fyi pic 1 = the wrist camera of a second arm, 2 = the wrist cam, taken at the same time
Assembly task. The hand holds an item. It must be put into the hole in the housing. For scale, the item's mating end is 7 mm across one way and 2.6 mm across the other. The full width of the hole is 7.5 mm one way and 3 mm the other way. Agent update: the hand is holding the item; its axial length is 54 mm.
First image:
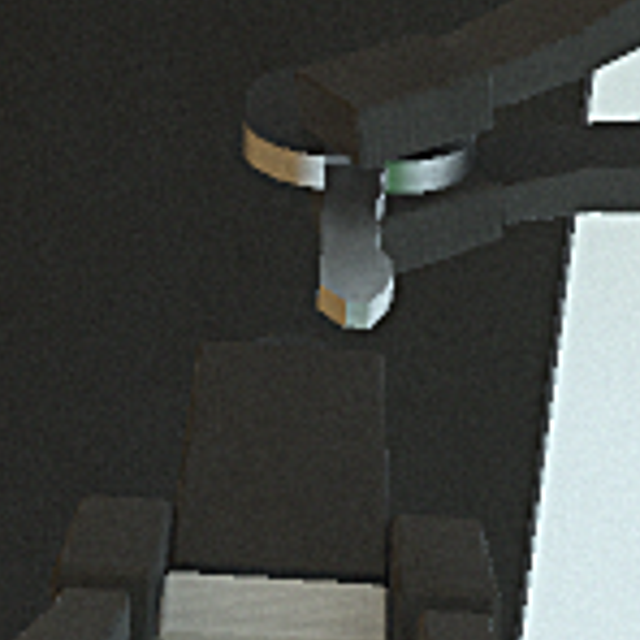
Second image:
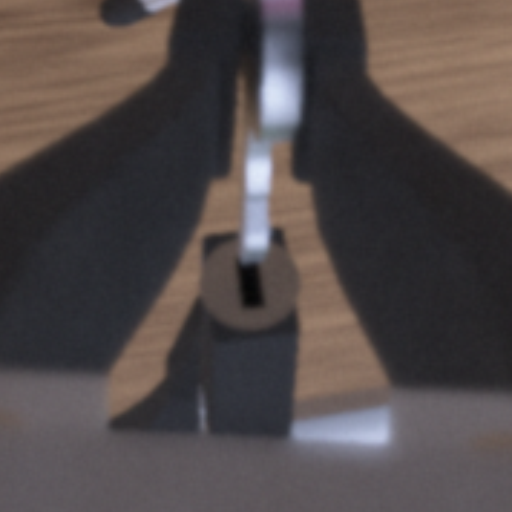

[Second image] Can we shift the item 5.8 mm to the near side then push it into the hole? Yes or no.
No. That move goes the wrong way. Shift the item 5.8 mm to the far side. Then guide it straight in.

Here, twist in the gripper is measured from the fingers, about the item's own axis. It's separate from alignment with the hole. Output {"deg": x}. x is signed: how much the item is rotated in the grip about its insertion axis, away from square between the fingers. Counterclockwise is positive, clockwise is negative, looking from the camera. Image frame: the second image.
{"deg": 10}

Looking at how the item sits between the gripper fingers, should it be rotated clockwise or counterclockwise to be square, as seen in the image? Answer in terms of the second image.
Clockwise
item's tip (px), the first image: (357, 315)
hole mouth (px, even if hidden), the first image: (287, 402)
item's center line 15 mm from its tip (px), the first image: (358, 238)
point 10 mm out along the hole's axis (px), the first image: (291, 342)
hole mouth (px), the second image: (249, 282)
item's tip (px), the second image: (251, 254)
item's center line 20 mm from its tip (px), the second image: (257, 142)
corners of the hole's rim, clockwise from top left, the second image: (234, 257), (257, 255), (265, 307), (241, 310)
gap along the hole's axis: 13.9 mm
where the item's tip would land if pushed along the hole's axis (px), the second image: (248, 324)
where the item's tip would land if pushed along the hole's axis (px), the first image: (356, 397)

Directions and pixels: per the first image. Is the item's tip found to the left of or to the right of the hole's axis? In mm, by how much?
5.7 mm right

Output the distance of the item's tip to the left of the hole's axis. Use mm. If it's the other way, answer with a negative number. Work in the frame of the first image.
-5.7

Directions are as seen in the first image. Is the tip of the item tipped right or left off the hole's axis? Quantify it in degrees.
0 deg
